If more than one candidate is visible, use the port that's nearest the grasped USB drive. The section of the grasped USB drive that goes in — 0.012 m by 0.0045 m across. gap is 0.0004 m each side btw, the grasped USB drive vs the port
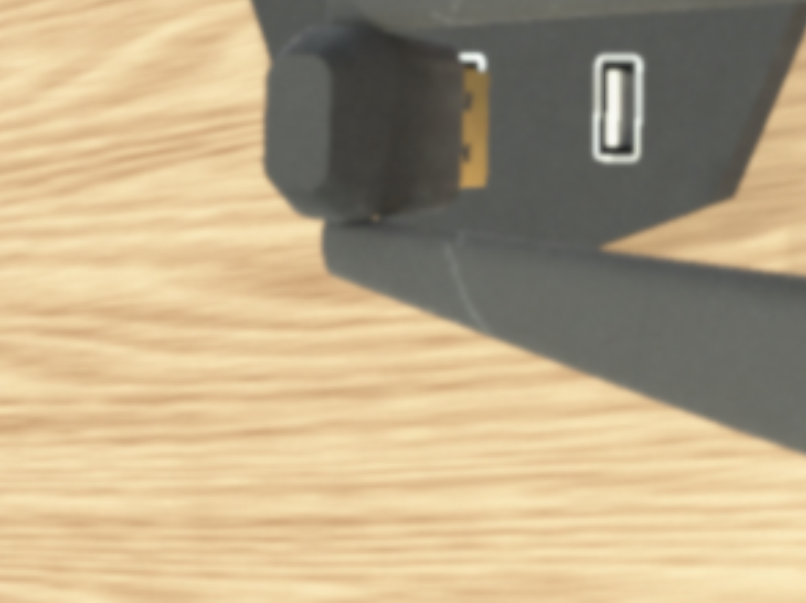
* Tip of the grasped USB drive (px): [468, 127]
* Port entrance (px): [617, 108]
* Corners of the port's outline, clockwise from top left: [599, 58], [638, 59], [635, 157], [597, 156]
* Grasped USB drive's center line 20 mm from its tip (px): [387, 125]
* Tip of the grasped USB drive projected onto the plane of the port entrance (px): [582, 131]
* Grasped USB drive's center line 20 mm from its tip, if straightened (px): [387, 125]

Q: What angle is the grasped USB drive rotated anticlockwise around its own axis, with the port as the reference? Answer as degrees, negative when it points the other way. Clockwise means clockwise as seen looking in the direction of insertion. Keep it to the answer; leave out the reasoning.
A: 0

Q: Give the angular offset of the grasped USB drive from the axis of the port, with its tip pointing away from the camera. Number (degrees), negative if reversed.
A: 0

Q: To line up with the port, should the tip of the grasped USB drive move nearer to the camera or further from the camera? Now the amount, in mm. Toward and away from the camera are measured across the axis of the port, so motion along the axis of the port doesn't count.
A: Nearer, 4.6 mm

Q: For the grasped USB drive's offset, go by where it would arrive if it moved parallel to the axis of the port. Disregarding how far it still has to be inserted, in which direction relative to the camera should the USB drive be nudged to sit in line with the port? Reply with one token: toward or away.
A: toward

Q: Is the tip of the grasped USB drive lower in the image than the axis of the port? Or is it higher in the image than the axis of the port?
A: Lower
